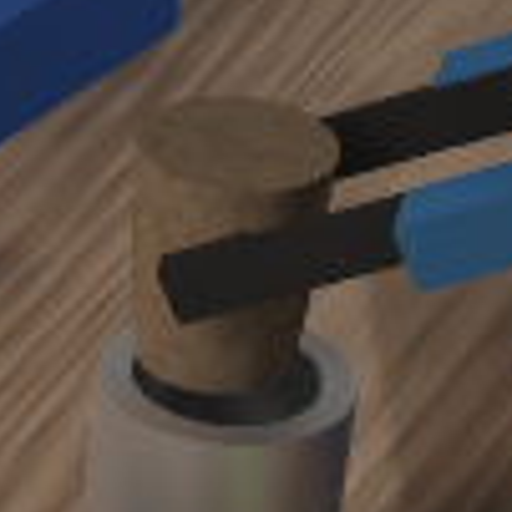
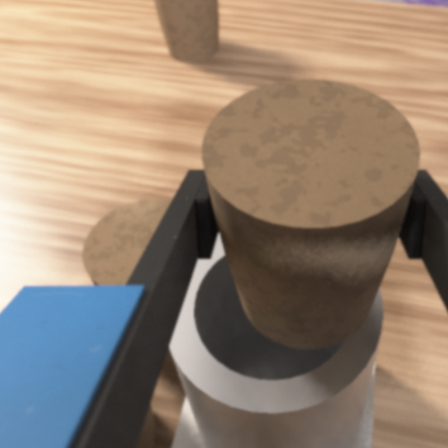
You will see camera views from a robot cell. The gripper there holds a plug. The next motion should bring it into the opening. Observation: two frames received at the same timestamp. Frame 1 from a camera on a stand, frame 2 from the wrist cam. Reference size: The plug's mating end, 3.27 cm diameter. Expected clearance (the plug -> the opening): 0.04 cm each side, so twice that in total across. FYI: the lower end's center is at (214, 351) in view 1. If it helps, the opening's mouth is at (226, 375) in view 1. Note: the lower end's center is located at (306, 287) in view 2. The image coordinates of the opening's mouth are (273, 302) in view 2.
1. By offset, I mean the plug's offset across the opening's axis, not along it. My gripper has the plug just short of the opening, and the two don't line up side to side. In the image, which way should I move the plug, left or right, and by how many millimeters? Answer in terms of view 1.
Right, 3 mm
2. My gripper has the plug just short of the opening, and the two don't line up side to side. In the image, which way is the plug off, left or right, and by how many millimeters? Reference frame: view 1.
Left, 3 mm
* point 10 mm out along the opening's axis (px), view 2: (272, 275)
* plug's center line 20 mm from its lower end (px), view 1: (225, 253)
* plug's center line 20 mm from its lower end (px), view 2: (308, 228)
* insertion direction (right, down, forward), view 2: [0.01, 0.70, 0.71]
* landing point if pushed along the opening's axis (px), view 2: (306, 287)
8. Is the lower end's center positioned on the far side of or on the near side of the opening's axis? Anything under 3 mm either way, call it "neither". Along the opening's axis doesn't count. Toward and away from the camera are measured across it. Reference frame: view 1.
far side
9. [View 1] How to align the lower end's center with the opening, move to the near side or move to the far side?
near side
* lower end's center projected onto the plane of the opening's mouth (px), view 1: (213, 352)
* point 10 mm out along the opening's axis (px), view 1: (232, 326)
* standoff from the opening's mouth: 0 mm
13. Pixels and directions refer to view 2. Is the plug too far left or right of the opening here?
right
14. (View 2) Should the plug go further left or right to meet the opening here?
left
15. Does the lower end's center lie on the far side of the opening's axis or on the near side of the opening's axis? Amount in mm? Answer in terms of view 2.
3 mm to the far side
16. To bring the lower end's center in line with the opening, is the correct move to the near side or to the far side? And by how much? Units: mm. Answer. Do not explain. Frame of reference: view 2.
3 mm to the near side
